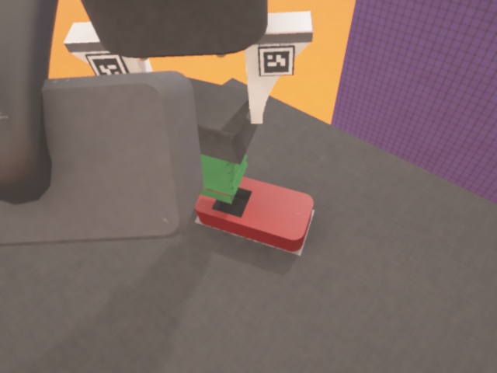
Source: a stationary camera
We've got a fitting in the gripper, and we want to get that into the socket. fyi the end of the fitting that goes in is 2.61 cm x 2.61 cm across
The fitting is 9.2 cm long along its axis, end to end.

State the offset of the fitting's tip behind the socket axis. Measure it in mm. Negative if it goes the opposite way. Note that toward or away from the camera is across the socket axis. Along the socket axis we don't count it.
4

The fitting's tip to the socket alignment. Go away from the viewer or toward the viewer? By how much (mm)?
Toward, 4 mm

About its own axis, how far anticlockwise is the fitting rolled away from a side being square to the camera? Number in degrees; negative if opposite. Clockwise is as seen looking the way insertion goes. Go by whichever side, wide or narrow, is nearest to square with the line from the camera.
-31

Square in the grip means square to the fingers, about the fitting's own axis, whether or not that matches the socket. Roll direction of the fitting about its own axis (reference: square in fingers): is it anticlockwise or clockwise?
Clockwise

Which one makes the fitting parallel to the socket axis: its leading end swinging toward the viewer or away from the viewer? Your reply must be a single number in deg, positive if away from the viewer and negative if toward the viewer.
-1

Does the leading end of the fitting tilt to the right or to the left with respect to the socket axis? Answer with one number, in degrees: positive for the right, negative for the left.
-2

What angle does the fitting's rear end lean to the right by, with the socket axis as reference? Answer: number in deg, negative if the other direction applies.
2
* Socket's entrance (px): [232, 200]
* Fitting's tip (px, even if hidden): [221, 186]
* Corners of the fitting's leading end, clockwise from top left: [213, 169], [241, 177], [230, 203], [201, 194]
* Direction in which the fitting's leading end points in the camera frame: [0.04, 0.52, 0.85]
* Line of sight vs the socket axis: 31 degrees
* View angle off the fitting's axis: 32 degrees
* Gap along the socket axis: 18 mm
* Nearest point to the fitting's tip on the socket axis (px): [229, 188]
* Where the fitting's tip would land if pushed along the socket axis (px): [224, 197]
